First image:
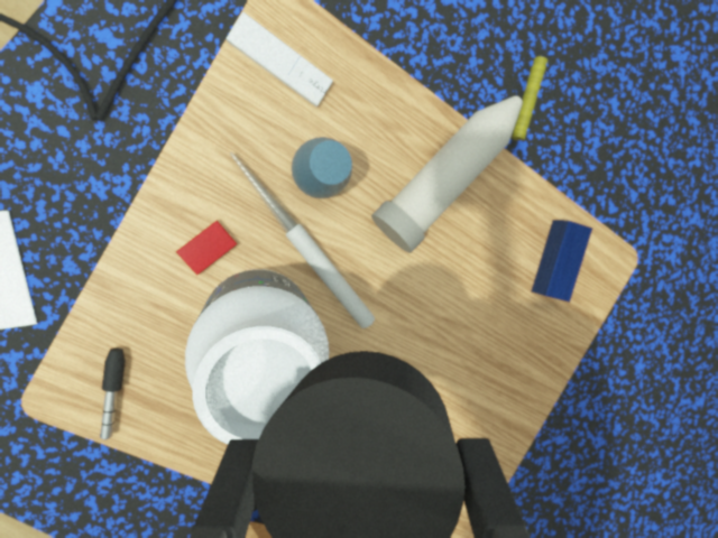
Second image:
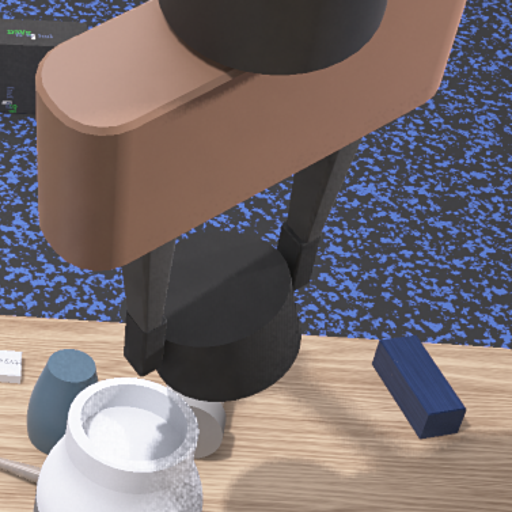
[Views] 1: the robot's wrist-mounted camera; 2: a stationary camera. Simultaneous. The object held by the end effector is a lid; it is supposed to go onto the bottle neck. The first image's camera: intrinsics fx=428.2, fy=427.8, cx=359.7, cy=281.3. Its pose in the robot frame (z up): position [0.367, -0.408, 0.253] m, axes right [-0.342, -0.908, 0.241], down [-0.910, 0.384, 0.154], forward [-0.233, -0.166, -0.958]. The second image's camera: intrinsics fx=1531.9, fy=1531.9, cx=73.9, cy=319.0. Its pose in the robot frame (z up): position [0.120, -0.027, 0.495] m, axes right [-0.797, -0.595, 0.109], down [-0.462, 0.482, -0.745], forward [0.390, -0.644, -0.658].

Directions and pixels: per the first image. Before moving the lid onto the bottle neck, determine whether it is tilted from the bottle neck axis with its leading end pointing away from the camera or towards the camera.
away

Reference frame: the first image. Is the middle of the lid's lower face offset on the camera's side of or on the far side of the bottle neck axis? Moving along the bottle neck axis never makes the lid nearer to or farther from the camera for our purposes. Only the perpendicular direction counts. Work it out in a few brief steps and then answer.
The first image: leading end at (365, 433), bottle neck at (261, 390)
The second image: leading end at (226, 343), bottle neck at (134, 421)
Let g be the gap along the axis, d the offset away from the first image's camera, and s the offset to the right in the first image
s ≈ 29.9 mm
In the first image it looks 17.1 mm out along the axis: 0.39 g + 0.9 d - 0.21 s = 17.1
In the second image it looks 34.1 mm out along the axis: 0.71 g - 0.39 d + 0.58 s = 34.1
Solving: g = 30.6 mm, d = 12.7 mm
=> far side

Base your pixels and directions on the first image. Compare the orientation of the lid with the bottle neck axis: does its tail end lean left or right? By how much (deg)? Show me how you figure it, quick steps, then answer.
Leading end at (365, 433)
30 mm back along its center line: (355, 482)
If it were straight, that would be at (395, 491)
The difference has a component of 35.7 px left
At about 3.93 px/mm, that's 35.7 / 3.93 = 9.1 mm
Its tail end leans asin(9.1 / 30) = 18° that way, so its leading end points right
=> 18° left
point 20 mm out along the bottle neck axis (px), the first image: (262, 414)
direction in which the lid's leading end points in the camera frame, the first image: [0.10, -0.06, 0.99]
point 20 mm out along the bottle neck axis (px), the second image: (141, 382)
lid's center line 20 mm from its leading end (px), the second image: (217, 307)
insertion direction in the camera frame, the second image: [-0.11, 0.74, 0.66]
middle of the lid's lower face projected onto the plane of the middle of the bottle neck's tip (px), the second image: (212, 403)
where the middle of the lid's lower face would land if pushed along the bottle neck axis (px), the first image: (346, 395)

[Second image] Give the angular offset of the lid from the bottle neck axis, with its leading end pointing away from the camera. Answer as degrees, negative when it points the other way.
10

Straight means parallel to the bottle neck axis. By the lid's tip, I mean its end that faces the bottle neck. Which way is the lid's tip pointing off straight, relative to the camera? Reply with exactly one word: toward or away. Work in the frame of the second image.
away

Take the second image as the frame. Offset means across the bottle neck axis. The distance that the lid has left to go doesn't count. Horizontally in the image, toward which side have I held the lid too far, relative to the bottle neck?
The right.
